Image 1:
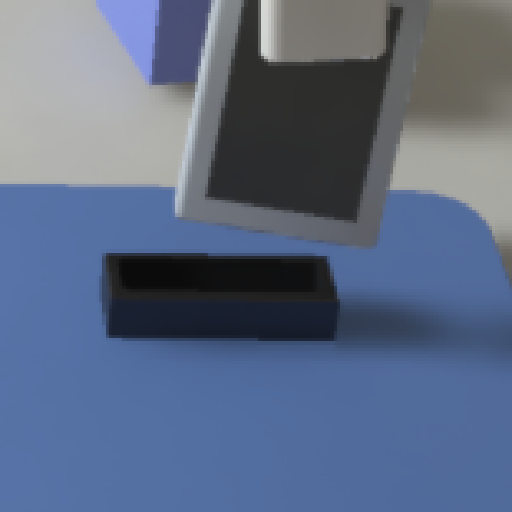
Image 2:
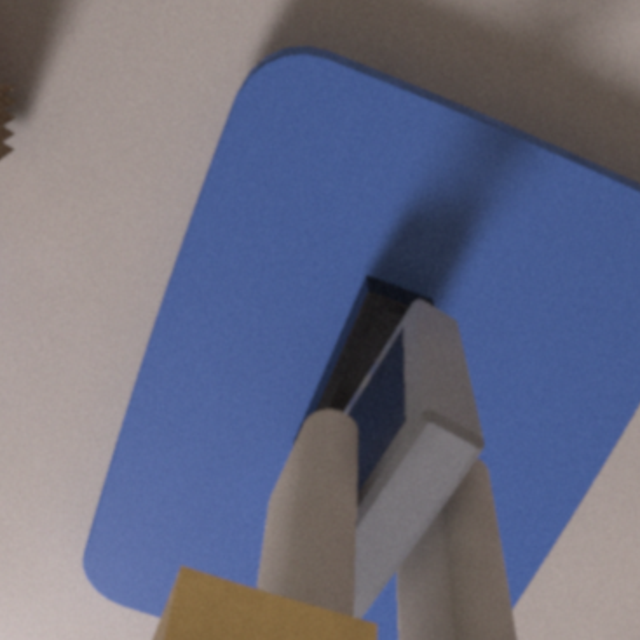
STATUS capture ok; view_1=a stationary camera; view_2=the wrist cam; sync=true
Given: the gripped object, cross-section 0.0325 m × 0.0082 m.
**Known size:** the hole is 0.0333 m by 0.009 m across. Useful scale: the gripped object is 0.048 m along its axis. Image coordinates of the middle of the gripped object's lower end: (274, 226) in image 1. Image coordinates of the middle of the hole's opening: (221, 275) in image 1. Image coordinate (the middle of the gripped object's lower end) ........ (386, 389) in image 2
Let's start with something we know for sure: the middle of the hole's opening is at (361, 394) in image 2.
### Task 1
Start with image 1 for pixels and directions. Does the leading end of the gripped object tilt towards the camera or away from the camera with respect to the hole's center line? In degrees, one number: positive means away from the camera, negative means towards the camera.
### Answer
-8

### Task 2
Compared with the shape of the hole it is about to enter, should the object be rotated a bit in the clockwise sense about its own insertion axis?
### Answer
No

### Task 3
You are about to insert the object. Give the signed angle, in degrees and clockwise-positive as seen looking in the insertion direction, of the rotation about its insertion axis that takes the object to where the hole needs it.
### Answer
-8°

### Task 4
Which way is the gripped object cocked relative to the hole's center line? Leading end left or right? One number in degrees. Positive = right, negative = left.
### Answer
-4

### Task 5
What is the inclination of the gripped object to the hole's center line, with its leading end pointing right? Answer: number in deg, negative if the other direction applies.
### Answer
-4

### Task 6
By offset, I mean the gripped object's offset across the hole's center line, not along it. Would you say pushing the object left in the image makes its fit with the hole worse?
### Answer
No

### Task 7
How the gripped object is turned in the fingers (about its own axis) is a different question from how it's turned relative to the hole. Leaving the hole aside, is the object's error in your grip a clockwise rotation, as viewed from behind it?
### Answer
Yes

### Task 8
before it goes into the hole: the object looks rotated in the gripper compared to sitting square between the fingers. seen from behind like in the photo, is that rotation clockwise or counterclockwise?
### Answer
clockwise
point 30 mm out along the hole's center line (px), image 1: (240, 119)
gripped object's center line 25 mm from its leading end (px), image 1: (303, 86)
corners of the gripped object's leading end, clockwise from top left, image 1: (180, 202), (367, 232), (369, 250), (180, 219)
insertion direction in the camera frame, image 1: [-0.07, 0.86, 0.50]
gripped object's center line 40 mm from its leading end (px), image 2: (382, 506)
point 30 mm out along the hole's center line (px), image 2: (369, 492)
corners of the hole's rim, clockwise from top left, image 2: (374, 305), (423, 323), (350, 474), (305, 460)
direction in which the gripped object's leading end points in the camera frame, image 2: [0.01, -0.27, 0.96]
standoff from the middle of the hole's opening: 10.4 mm
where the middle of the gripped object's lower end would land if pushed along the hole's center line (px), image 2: (382, 361)
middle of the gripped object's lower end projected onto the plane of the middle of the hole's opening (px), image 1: (267, 278)

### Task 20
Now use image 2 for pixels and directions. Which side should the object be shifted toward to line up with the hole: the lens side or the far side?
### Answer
the far side
